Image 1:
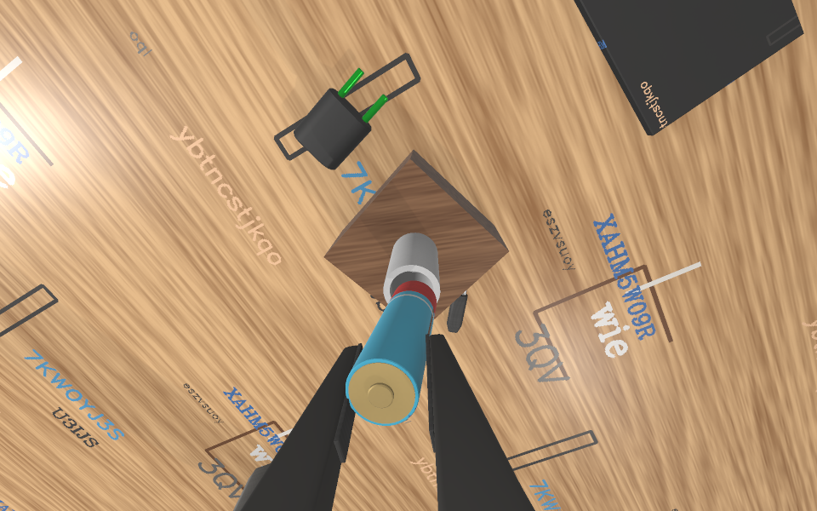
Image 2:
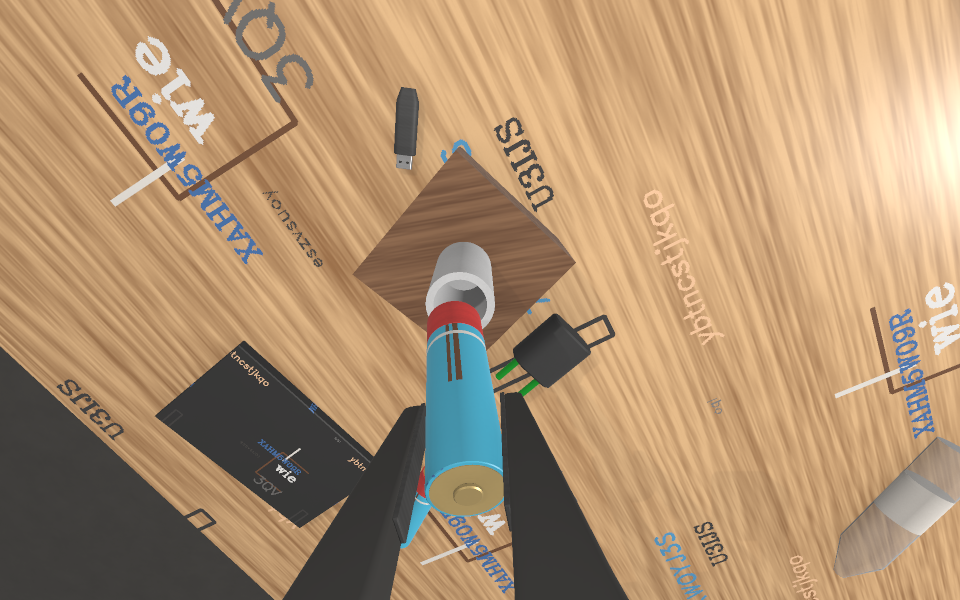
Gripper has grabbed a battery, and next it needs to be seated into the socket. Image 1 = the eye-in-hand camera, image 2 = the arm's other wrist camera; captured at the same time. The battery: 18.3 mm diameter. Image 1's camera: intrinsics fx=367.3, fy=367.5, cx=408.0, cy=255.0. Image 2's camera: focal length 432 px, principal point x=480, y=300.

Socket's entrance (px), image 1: x=411, y=291
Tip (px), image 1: x=414, y=301
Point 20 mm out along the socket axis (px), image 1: x=409, y=314
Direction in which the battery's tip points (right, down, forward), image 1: [0.14, -0.22, 0.97]
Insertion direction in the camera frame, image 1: [0.05, -0.37, 0.93]
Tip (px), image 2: x=454, y=323
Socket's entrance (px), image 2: x=460, y=305
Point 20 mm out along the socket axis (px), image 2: x=458, y=328
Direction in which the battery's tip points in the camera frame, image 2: [-0.10, -0.50, 0.86]
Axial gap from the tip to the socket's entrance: 12 mm
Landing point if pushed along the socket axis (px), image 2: x=455, y=309
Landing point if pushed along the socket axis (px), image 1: x=415, y=287
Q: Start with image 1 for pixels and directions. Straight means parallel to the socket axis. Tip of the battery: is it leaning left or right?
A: Right.
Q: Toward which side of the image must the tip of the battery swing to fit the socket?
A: Left
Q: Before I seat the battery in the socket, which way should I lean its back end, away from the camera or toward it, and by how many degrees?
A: Away from the camera, by 8 degrees.
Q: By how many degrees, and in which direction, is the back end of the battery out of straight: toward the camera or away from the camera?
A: 8°, toward the camera
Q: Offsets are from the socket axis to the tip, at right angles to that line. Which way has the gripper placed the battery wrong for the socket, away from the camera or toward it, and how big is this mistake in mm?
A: Toward the camera, 2 mm.
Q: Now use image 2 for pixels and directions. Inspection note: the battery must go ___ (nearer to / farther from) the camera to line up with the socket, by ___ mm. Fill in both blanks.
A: Nearer to, 2 mm
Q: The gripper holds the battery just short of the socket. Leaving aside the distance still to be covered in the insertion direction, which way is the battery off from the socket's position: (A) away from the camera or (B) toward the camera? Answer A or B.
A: A
